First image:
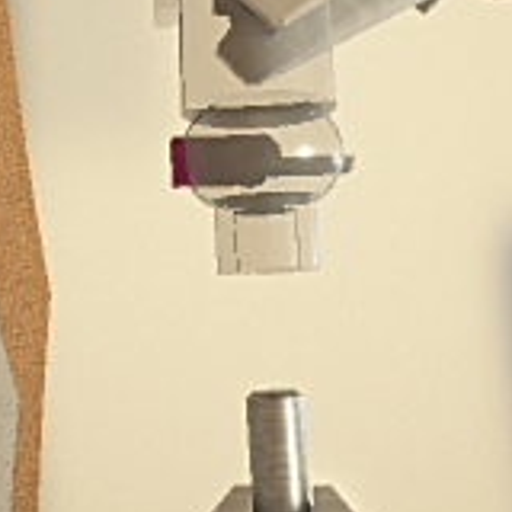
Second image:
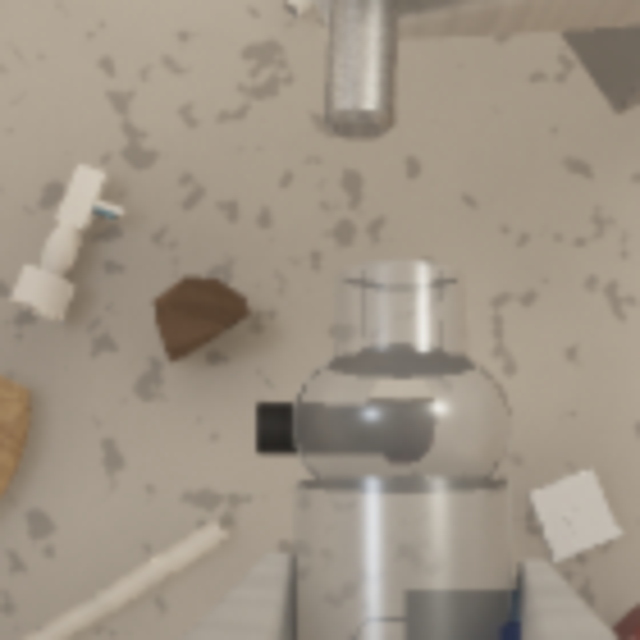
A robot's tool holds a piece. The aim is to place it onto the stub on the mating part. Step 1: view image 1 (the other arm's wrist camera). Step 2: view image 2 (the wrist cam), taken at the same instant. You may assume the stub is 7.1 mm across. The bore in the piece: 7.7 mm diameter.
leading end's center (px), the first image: (268, 272)
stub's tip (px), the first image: (273, 390)
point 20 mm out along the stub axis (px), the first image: (263, 233)
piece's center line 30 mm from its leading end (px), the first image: (255, 35)
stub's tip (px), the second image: (358, 130)
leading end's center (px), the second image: (401, 275)
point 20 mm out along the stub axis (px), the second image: (351, 328)
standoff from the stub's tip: 14.6 mm
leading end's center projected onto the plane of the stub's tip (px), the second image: (404, 132)
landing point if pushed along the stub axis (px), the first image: (276, 392)

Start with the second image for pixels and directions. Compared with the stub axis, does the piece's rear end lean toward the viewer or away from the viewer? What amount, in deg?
0 degrees
